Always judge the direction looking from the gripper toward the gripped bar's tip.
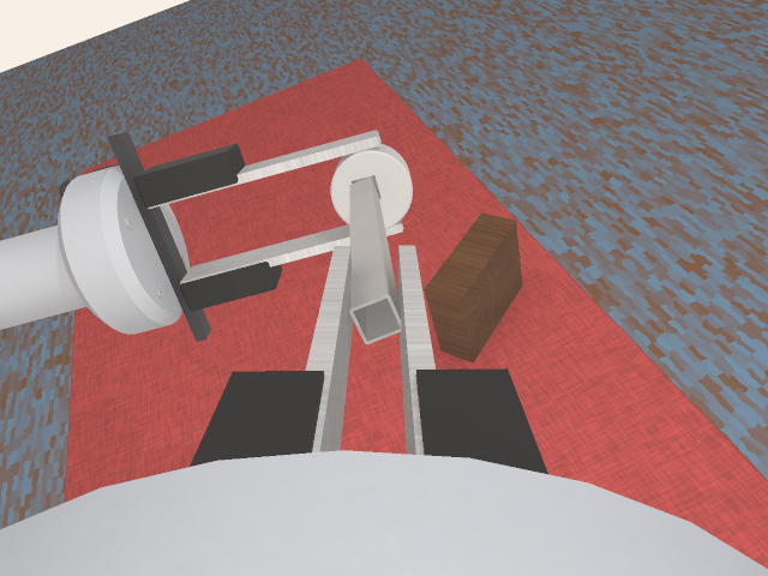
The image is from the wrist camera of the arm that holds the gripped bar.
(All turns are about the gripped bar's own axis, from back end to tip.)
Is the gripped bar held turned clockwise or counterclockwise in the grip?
counterclockwise
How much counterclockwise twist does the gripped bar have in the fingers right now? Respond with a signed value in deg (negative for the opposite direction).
22
